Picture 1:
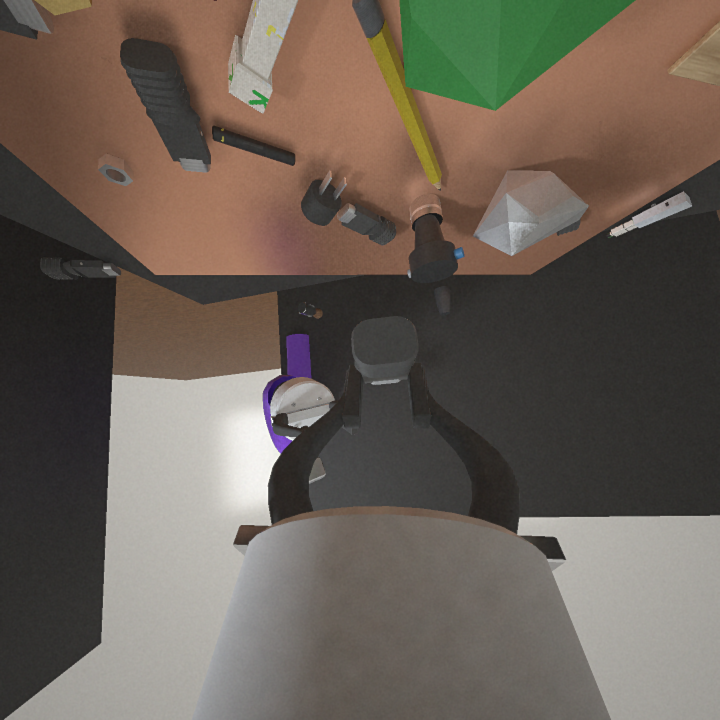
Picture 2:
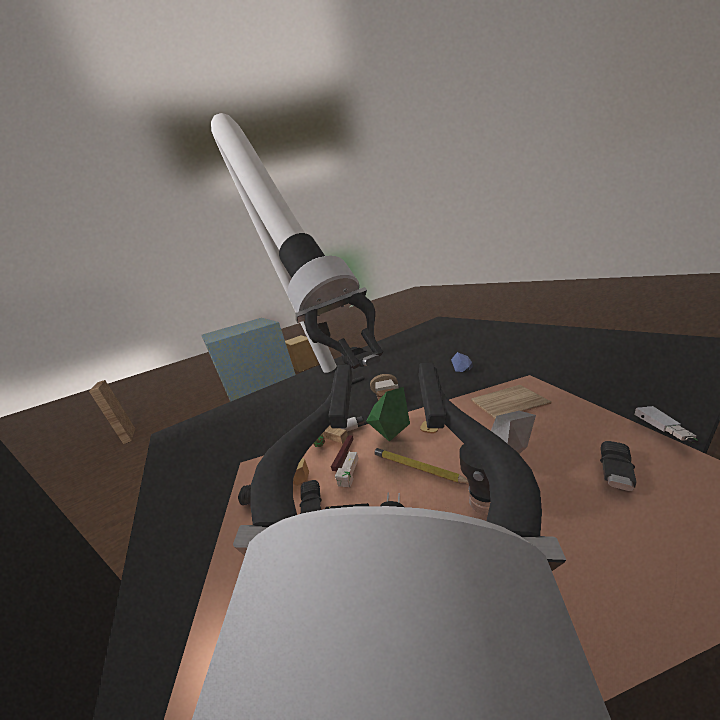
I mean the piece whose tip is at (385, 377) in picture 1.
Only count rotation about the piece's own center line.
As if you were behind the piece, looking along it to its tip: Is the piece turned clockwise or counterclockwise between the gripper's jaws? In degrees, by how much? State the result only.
Counterclockwise, 5 deg
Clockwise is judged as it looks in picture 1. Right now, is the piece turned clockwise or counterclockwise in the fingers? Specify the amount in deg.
Counterclockwise, 5 deg
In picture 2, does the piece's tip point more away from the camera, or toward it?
Toward
